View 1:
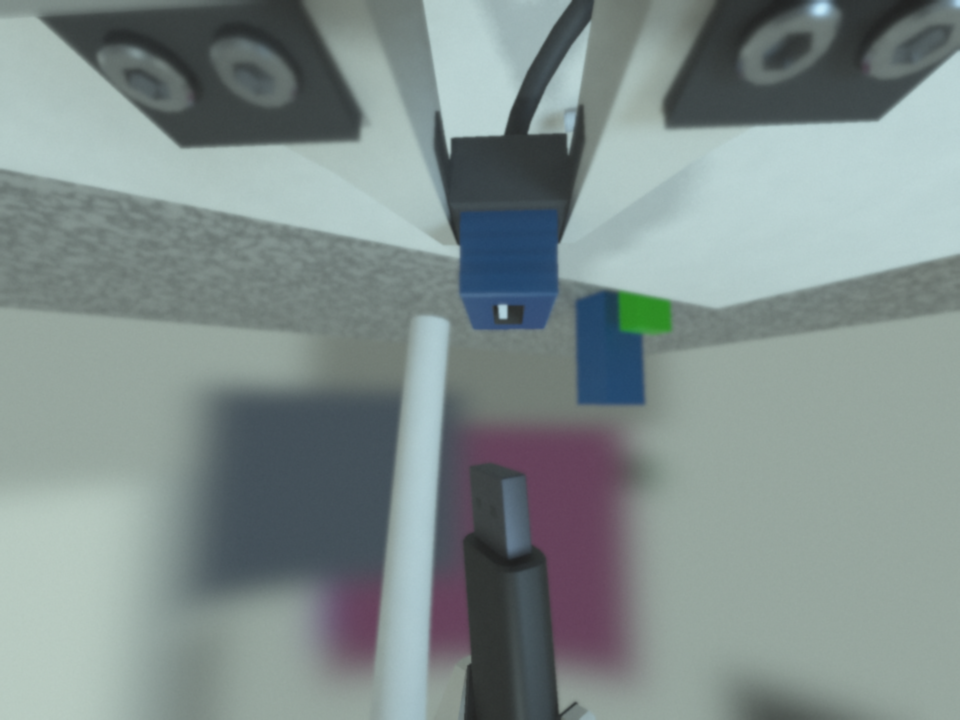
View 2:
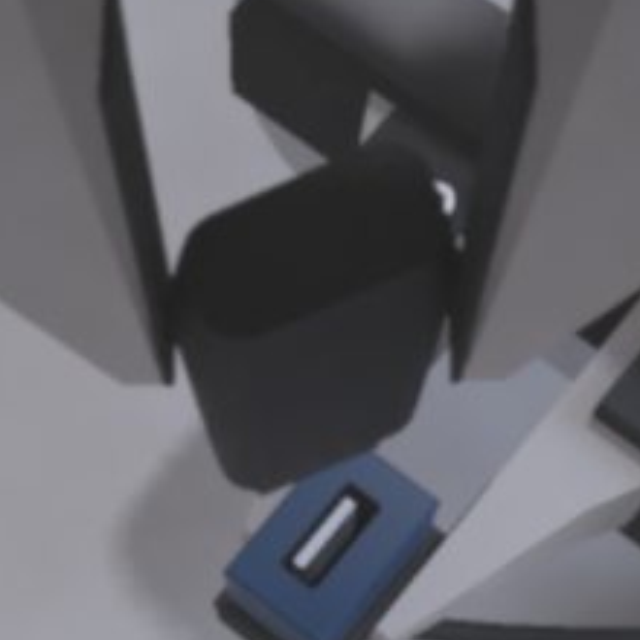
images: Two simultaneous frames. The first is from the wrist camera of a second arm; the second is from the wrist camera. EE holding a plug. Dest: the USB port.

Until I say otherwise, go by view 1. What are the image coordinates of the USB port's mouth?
[508, 315]

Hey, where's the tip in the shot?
[495, 469]

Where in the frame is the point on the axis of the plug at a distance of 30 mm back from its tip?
[510, 660]

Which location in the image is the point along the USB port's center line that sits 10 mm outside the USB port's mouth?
[508, 374]

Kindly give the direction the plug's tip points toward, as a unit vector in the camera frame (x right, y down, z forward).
[-0.08, -1.00, 0.06]

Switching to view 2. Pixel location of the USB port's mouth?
[331, 535]

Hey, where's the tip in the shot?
[310, 450]

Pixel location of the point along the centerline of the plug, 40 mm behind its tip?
[311, 284]

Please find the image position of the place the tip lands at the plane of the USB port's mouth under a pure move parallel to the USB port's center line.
[309, 533]

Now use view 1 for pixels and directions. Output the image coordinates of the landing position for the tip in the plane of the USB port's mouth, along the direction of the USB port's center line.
[496, 317]

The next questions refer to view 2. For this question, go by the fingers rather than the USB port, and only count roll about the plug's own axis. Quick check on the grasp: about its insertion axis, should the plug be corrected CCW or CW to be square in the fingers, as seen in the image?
CW

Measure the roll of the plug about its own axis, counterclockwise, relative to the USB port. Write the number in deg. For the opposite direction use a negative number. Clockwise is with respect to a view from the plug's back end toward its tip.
-29

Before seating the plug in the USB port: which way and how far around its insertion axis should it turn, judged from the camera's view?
counterclockwise 29°

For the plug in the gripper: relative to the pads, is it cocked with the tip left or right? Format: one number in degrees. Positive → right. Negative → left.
0

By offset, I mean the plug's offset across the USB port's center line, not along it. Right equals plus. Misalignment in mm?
-2 mm

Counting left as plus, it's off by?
2 mm

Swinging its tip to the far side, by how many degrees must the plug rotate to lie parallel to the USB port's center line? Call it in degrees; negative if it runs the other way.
-7

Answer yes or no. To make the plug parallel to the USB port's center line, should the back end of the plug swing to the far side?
Yes

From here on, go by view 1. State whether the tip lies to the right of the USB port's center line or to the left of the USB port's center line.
Left
